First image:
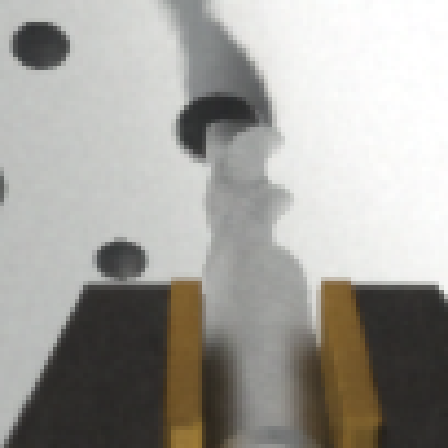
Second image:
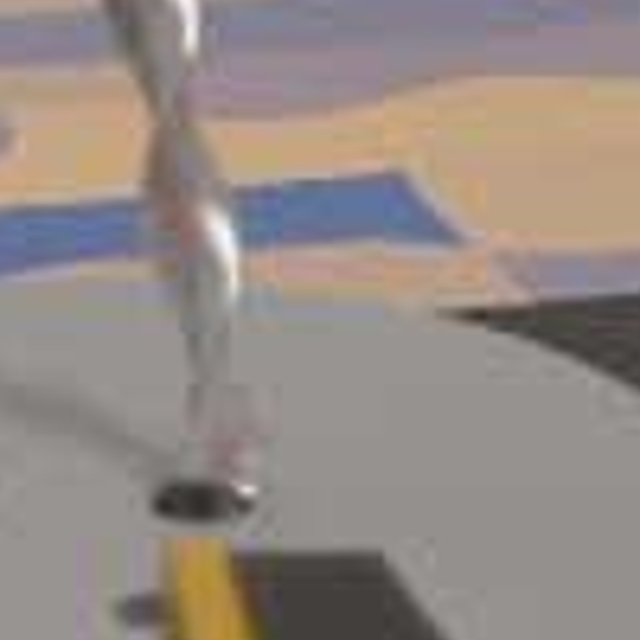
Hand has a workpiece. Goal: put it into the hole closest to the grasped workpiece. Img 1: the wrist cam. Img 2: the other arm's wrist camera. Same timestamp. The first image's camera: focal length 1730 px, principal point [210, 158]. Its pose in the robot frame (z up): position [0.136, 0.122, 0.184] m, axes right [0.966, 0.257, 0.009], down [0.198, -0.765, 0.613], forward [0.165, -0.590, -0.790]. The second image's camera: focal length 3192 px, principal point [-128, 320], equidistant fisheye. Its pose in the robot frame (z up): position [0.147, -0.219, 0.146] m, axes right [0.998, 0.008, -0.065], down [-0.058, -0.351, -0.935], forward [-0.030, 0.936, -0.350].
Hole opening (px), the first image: [218, 130]
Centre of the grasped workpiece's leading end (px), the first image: [245, 138]
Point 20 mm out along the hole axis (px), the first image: [221, 256]
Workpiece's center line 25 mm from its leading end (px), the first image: [250, 212]
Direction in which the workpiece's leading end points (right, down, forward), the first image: [0.00, -0.28, 0.96]
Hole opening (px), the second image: [200, 499]
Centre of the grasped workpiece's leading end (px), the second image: [230, 472]
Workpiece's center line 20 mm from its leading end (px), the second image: [191, 230]
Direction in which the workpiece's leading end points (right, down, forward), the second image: [0.16, 0.99, -0.01]
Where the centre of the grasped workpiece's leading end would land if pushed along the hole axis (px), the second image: [230, 492]
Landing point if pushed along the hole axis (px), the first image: [244, 128]
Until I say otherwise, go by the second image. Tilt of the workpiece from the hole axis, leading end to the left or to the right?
Right
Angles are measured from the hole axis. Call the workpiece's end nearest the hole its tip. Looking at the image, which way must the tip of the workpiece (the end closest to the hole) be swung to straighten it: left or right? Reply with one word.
left
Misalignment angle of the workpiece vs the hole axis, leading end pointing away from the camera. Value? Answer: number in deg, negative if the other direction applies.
-21
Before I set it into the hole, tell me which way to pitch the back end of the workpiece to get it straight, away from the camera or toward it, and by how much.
Toward the camera by 21°
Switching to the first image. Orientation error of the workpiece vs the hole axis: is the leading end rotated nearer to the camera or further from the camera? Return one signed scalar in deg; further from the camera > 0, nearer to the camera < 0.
22
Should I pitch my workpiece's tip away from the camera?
No.
